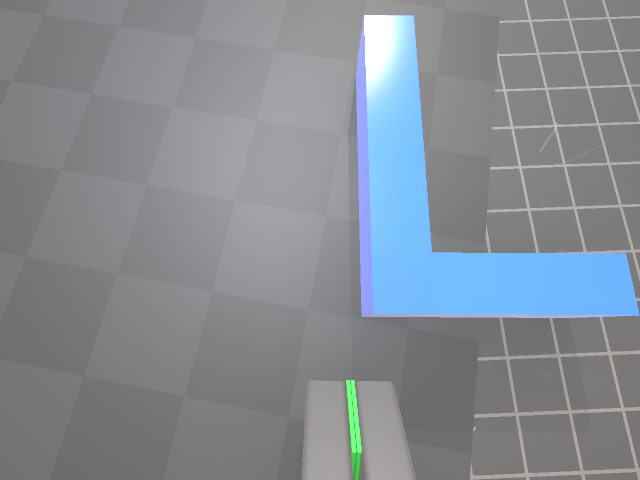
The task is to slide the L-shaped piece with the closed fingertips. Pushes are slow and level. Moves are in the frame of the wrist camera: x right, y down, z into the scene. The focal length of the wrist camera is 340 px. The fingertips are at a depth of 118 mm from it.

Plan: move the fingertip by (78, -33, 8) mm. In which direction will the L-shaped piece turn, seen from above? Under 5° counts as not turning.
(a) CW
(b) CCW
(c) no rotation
b

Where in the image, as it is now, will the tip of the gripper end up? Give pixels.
(557, 302)

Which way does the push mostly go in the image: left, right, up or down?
right

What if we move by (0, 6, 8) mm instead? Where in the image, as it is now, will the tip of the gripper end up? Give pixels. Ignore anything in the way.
(347, 406)
